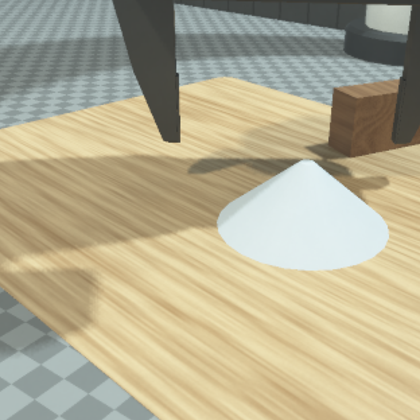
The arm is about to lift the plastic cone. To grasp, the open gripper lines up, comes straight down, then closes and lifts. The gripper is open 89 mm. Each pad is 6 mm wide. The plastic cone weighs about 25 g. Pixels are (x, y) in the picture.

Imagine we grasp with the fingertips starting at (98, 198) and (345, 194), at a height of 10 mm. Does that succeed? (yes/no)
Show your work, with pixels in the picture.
Way in: a finger hits the plastic cone at (348, 192).
Answer: no
